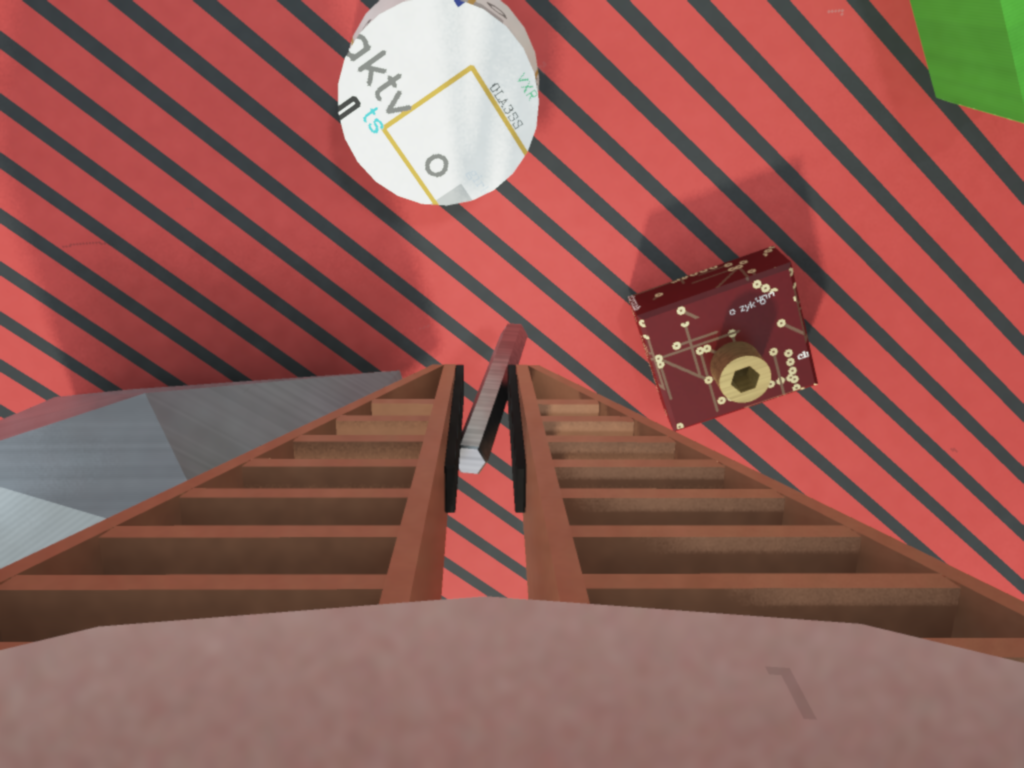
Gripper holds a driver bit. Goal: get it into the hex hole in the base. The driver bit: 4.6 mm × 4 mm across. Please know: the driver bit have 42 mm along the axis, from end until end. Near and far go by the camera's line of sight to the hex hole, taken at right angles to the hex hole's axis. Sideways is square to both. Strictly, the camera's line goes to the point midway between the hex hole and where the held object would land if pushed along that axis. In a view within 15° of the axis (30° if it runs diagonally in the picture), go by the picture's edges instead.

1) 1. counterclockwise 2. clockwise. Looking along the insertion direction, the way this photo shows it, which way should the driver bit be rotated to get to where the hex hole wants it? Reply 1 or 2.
1

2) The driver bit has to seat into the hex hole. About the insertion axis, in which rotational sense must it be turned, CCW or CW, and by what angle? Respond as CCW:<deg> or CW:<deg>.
CCW:21

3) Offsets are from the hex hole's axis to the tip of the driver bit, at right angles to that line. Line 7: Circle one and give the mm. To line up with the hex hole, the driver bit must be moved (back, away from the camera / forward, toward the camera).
Back, away from the camera, 26.8 mm

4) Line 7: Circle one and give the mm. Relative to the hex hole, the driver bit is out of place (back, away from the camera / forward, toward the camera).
Forward, toward the camera, 26.8 mm

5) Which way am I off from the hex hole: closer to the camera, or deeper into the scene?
Closer to the camera.

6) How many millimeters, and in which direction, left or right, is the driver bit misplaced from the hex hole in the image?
33.1 mm, left

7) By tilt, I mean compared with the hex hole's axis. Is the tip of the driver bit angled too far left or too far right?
Too far right

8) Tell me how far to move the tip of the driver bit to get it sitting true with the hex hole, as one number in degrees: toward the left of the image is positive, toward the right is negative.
9°

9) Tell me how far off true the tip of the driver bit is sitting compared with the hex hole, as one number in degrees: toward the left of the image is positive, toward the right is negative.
-9°

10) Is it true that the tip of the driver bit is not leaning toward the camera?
Yes

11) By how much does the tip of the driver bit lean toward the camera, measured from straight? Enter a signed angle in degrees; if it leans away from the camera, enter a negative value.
-5°

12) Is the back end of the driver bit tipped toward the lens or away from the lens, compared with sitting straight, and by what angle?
Toward the lens, 5°
